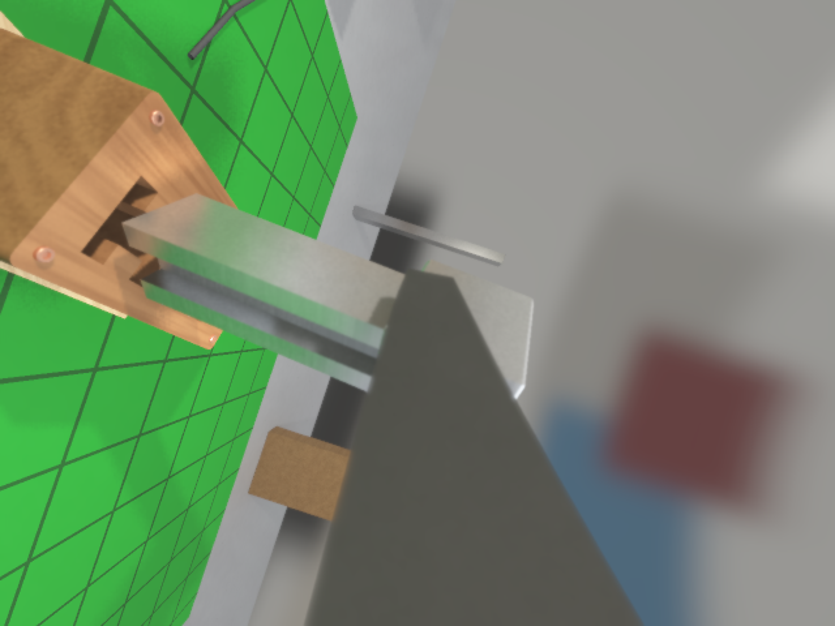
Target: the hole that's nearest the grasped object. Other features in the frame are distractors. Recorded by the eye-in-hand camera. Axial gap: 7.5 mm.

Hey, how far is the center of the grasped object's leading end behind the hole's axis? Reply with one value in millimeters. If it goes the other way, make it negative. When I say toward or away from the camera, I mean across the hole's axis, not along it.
+2.1
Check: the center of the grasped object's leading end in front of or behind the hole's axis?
behind
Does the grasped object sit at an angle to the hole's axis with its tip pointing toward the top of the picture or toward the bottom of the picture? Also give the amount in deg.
down, 0.9 degrees
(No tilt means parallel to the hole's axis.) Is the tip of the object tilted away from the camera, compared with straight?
Yes
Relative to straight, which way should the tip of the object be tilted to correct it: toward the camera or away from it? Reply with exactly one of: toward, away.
toward
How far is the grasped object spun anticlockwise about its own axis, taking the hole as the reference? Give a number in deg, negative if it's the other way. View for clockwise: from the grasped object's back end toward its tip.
-32.8
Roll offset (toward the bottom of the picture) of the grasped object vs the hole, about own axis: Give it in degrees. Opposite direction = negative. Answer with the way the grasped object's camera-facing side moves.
-32.8
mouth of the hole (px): x=143, y=236
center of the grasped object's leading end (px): x=170, y=244
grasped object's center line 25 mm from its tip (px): x=238, y=271
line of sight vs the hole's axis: 49.9 degrees
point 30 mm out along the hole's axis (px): x=228, y=272
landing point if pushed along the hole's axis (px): x=149, y=235
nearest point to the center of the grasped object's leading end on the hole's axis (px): x=164, y=245
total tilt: 3.5 degrees
